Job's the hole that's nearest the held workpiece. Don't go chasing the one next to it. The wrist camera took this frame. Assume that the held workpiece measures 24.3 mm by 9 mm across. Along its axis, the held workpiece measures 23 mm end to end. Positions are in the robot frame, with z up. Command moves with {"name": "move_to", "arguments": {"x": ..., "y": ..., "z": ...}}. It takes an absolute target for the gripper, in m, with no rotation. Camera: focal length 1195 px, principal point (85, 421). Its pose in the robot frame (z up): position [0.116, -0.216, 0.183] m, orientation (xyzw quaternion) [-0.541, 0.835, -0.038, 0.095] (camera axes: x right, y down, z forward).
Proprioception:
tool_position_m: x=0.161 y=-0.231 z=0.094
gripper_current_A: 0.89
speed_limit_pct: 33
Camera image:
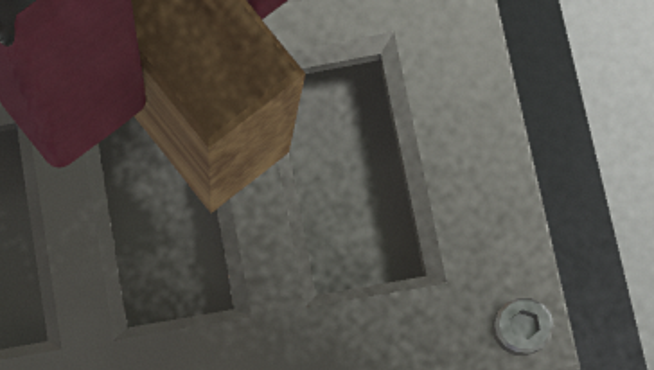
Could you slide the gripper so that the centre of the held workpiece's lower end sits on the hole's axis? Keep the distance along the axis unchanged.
{"name": "move_to", "arguments": {"x": 0.162, "y": -0.229, "z": 0.094}}
